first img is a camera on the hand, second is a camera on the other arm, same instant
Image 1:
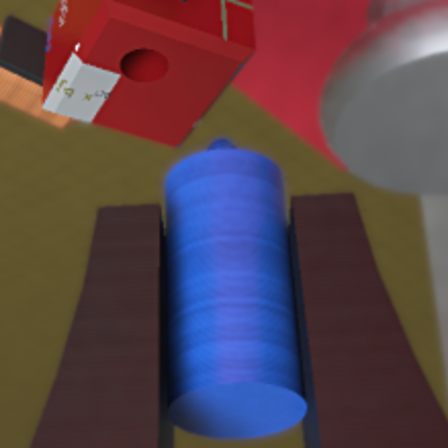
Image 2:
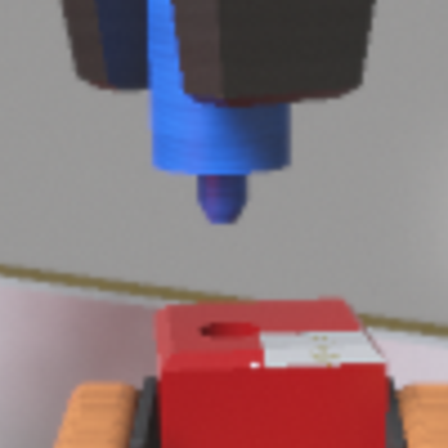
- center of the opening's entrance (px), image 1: [144, 65]
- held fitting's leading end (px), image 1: [222, 145]
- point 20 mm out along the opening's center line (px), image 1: [144, 197]
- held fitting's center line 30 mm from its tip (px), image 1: [234, 369]
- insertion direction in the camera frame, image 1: [-0.02, -0.82, 0.58]
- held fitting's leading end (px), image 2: [223, 221]
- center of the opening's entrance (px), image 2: [229, 329]
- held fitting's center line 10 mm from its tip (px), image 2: [221, 125]
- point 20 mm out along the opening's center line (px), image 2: [225, 126]
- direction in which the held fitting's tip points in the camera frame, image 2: [0.01, 0.96, 0.29]
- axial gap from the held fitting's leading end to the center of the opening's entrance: 9 mm
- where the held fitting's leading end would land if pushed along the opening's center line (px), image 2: [224, 302]
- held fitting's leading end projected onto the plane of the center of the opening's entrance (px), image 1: [219, 92]

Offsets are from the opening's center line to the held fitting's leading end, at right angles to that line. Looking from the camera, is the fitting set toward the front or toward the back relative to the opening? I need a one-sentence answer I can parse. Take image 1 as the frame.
It is set toward the back.

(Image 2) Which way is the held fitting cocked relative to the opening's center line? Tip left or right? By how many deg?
0°

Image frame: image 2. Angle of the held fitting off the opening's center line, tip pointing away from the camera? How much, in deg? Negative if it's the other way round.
0
